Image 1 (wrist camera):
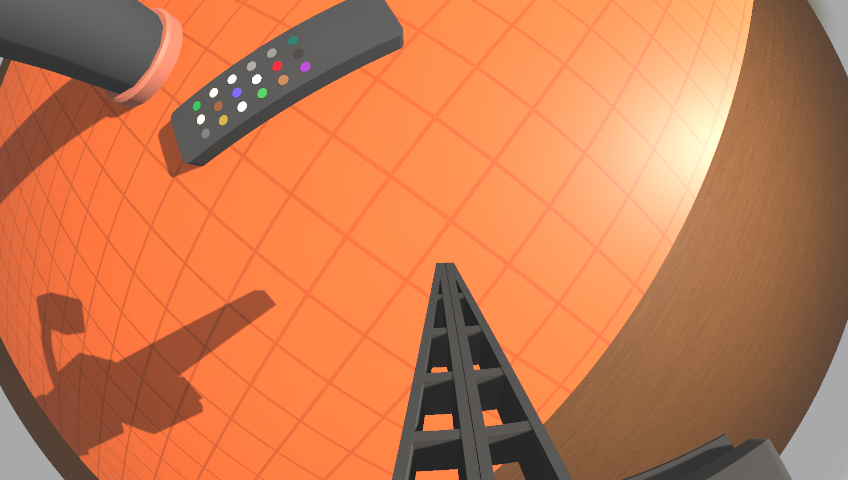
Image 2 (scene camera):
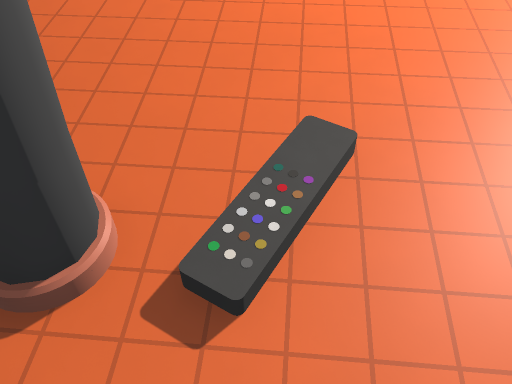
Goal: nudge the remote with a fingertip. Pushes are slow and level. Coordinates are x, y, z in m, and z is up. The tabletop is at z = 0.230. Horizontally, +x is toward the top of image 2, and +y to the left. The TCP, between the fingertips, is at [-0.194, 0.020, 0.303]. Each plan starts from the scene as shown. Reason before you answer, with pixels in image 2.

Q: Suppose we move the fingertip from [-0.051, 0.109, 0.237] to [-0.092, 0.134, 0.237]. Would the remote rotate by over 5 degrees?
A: Center of mass: [278, 200]
Path: [350, 116] to [325, 149]
Looking along the push, its line passes 0.004 m left of the center of mass.
That leaves almost no lever to turn it.
Answer: No.

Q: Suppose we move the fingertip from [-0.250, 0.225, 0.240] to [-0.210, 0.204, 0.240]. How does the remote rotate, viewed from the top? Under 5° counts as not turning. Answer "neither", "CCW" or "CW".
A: Center of mass: [278, 200]
Path: [185, 344] to [227, 280]
Looking along the push, its line passes 0.001 m right of the center of mass.
That leaves almost no lever to turn it.
Answer: neither
